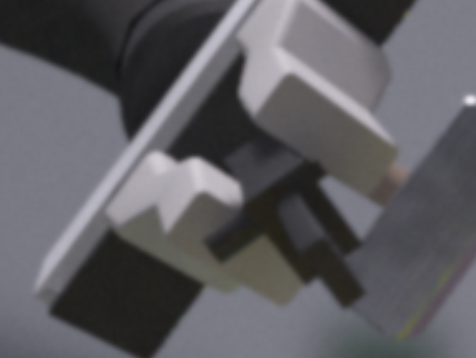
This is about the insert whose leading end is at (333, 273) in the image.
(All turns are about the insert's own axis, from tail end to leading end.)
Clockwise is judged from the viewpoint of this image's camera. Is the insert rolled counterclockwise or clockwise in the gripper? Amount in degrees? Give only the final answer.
19° clockwise
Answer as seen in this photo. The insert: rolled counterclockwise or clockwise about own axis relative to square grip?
Clockwise
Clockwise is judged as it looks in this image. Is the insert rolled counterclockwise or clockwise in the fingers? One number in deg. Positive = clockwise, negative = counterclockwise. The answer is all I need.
19
